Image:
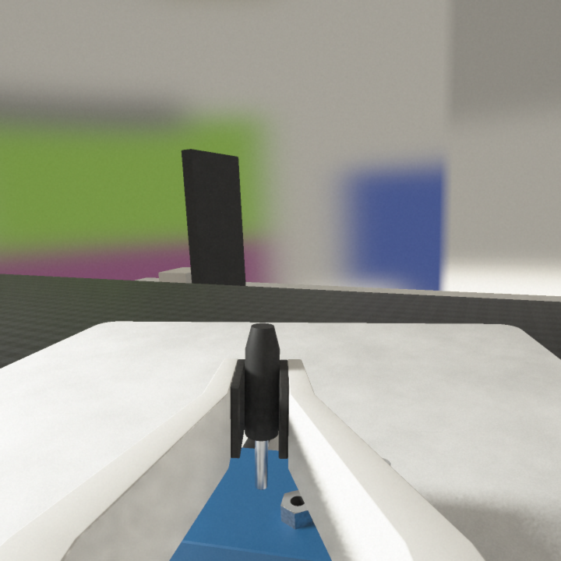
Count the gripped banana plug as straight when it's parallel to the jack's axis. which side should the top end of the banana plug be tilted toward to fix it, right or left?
left
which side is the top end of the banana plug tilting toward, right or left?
right
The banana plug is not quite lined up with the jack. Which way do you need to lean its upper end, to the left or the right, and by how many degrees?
To the left, 3°
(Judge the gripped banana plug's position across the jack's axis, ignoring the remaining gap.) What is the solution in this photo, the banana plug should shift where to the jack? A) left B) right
B
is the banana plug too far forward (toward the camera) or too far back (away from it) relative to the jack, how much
too far back, 3.9 mm
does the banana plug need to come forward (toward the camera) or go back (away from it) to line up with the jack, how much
forward, 3.9 mm
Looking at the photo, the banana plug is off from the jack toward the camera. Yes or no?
No
